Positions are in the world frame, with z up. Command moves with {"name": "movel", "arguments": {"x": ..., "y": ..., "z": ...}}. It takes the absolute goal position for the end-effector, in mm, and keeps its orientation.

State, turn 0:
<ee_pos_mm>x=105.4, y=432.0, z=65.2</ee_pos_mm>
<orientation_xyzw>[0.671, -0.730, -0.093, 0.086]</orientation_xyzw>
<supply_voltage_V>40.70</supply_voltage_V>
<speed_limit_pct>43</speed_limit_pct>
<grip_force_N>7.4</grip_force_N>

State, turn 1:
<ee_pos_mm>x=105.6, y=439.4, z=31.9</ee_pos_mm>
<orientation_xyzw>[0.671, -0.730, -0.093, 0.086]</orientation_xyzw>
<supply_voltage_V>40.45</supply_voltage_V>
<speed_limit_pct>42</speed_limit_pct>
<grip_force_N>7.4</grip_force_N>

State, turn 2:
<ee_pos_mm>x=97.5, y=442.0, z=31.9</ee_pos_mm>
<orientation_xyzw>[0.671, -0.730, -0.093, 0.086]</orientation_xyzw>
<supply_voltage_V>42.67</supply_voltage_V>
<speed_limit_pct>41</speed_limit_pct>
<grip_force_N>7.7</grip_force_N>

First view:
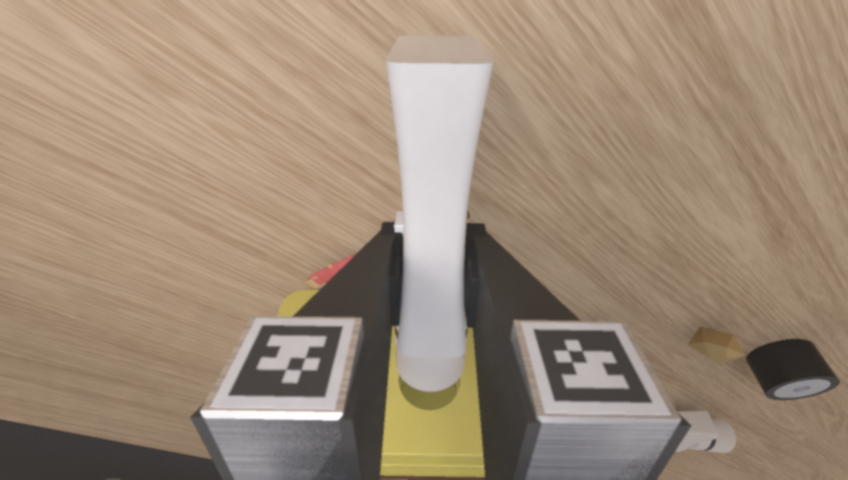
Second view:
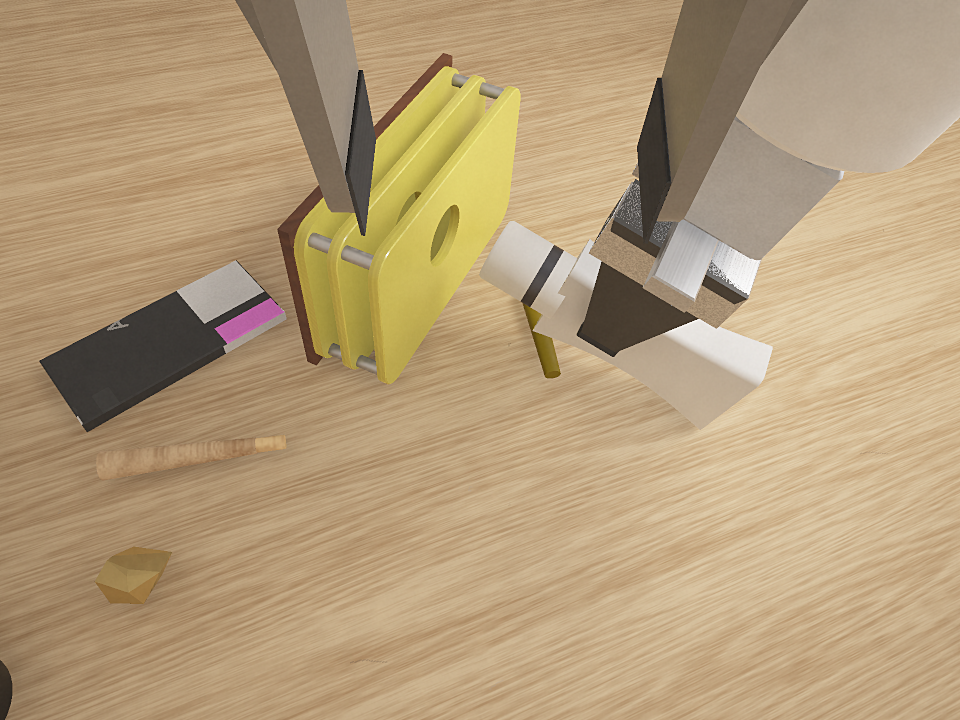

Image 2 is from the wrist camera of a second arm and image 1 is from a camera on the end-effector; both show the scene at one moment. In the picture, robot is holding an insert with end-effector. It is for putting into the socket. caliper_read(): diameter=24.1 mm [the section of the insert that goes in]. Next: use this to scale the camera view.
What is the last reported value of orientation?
[0.671, -0.730, -0.093, 0.086]

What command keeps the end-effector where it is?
{"name": "movel", "arguments": {"x": 97.5, "y": 442.0, "z": 31.9}}

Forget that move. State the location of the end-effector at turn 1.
x=105.6, y=439.4, z=31.9
